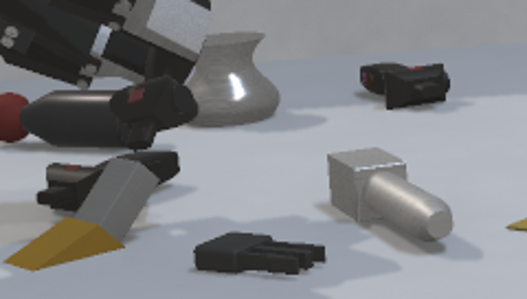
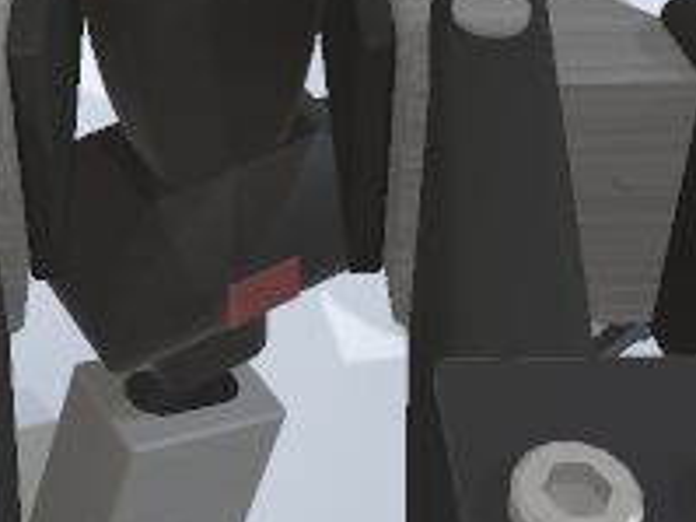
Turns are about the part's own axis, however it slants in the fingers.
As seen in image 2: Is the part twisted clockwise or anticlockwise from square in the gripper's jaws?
anticlockwise
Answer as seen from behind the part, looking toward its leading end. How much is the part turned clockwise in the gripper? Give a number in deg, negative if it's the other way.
-30
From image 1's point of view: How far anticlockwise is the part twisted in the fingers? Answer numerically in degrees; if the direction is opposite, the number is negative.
-30
